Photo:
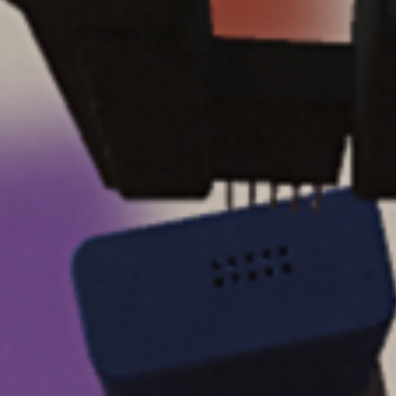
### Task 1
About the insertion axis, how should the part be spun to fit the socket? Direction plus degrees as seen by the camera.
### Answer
CCW 12°

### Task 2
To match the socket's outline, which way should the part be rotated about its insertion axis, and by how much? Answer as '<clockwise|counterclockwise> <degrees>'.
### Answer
counterclockwise 12

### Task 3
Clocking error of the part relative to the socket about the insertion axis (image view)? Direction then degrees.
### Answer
CW 12 deg

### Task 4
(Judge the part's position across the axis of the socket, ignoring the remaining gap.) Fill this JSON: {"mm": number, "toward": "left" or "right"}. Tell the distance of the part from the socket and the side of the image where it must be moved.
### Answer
{"mm": 2.6, "toward": "left"}

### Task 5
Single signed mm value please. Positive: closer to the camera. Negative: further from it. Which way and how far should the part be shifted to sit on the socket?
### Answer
-4.1

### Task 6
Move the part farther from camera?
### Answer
Yes
